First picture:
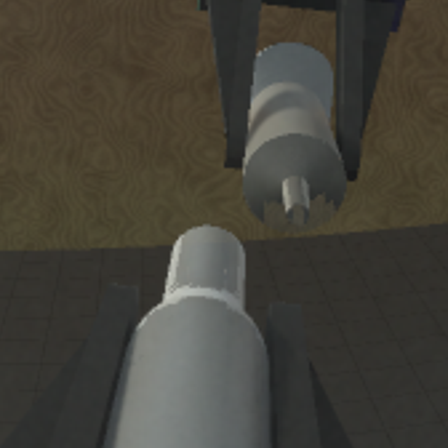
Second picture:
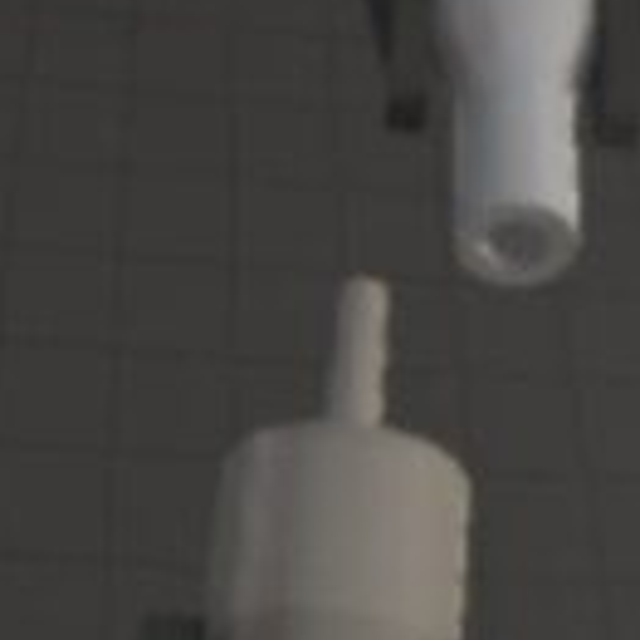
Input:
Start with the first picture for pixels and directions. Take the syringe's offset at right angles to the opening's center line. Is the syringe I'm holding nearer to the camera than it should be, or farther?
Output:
It's nearer than it should be.

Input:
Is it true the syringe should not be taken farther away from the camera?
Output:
No

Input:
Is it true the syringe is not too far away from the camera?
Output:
Yes

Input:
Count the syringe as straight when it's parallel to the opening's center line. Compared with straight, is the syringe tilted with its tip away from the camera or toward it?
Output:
It's tilted with its tip toward the camera.

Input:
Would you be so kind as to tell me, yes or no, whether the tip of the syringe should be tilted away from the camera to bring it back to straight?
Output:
Yes

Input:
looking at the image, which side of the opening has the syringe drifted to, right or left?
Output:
right

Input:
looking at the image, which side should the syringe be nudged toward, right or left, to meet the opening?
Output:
left
